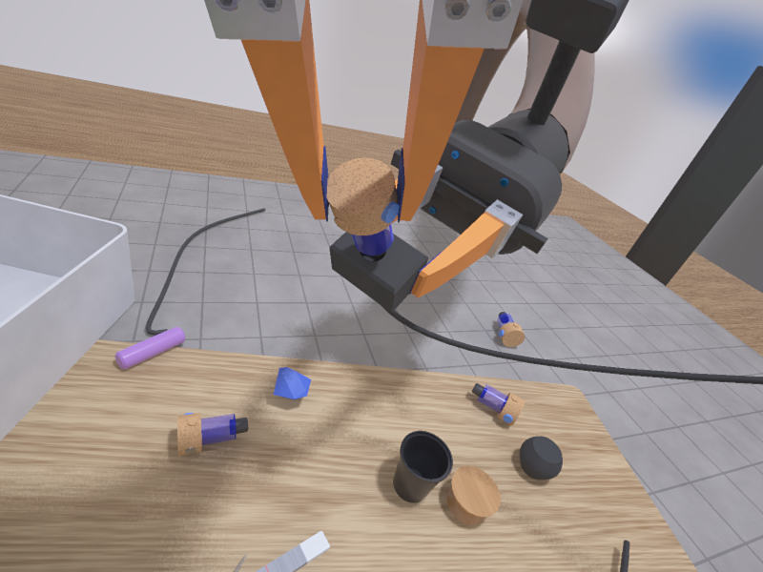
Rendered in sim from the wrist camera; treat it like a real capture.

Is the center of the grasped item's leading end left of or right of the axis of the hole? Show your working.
Tip at (376, 248), hole at (373, 250)
Gap along the axis ≈ 1.5 mm
Pushed straight in, it lands at (376, 250)
Its miss has a component of 3.5 px right
Scale that way ≈ 2.23 px/mm
Offset = 3.5 / 2.23 = 1.6 mm
Final answer: Right

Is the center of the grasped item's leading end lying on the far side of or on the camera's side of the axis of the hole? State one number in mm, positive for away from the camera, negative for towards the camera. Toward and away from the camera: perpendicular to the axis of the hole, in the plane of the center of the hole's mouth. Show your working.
Tip at (376, 248), hole at (373, 250)
Gap along the axis ≈ 1.5 mm
Pushed straight in, it lands at (376, 250)
Its miss has a component of 0.0 px towards the camera
Scale that way ≈ 1.85 px/mm
Offset = 0.0 / 1.85 = 0.0 mm
Final answer: 0.0

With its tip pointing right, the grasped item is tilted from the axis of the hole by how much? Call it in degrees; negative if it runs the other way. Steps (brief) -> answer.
Tip at (376, 248)
30 mm back along its center line: (365, 207)
If it were straight, that would be at (379, 203)
The difference has a component of 13.6 px left
At about 2.65 px/mm, that's 13.6 / 2.65 = 5.1 mm
Its back end leans asin(5.1 / 30) = 10° that way, so its tip points right
Final answer: 10

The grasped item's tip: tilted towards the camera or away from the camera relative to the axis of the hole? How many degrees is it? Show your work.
Tip at (376, 248)
30 mm back along its center line: (365, 207)
If it were straight, that would be at (379, 203)
The difference has a component of 3.5 px towards the camera
At about 2.04 px/mm, that's 3.5 / 2.04 = 1.7 mm
Its back end leans asin(1.7 / 30) = 3° that way, so its tip points away from the camera
Final answer: 3° away
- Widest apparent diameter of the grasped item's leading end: 20 px
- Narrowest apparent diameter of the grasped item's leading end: 17 px
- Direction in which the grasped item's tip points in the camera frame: [0.13, 0.44, 0.89]
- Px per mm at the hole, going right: 2.2
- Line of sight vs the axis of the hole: 34°
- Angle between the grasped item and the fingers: 10°
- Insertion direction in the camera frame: [-0.05, 0.49, 0.87]
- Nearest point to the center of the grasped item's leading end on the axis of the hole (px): (373, 248)
